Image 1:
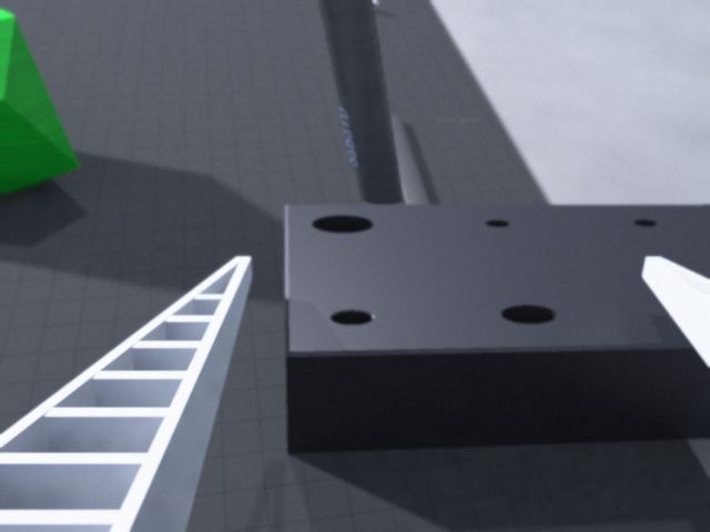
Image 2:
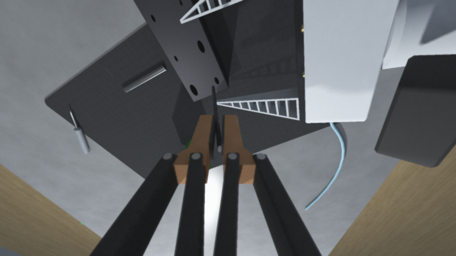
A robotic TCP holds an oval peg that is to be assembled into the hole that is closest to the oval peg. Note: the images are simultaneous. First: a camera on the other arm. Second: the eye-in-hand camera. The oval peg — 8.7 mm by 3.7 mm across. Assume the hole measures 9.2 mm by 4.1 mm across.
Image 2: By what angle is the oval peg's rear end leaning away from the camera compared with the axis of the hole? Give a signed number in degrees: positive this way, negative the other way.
10
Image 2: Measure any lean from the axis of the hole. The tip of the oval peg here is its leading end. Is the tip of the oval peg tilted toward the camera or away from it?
toward
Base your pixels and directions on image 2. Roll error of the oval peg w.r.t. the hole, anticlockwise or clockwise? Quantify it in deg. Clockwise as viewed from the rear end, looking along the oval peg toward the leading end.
22° clockwise
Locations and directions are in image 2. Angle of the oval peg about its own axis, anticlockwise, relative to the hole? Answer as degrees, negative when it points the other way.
-22
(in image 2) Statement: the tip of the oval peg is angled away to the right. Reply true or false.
false
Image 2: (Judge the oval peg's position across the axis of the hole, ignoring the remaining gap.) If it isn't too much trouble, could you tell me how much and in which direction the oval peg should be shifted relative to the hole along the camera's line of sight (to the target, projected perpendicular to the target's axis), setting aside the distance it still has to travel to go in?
3 mm away from the camera
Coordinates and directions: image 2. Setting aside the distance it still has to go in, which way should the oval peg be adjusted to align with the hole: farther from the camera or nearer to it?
Farther
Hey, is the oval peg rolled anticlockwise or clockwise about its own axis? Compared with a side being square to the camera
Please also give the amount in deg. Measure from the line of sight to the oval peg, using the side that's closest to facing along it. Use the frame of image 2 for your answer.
Unclear from this view: somewhere between 12° clockwise and 22° anticlockwise. I'd look again from closer, or from another side.
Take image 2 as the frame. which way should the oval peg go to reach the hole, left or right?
right
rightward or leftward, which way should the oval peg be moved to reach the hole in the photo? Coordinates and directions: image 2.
rightward
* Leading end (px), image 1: (381, 199)
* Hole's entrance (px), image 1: (352, 317)
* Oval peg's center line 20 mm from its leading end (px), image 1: (364, 109)
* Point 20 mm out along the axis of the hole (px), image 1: (358, 250)
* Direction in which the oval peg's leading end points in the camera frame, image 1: [0.17, 0.66, 0.73]
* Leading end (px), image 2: (213, 88)
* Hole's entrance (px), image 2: (216, 80)
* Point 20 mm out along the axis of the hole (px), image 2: (215, 87)
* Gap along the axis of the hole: 33 mm
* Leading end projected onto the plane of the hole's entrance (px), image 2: (215, 78)
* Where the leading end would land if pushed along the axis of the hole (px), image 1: (368, 316)
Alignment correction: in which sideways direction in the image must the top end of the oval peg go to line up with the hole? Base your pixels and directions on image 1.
Right
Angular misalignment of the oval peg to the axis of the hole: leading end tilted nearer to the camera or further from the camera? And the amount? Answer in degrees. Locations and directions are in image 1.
4° further
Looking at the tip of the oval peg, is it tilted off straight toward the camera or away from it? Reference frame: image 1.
Away
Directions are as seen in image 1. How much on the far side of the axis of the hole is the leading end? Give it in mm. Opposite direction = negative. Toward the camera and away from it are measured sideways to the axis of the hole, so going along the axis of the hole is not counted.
1
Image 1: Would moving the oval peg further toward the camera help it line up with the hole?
Yes
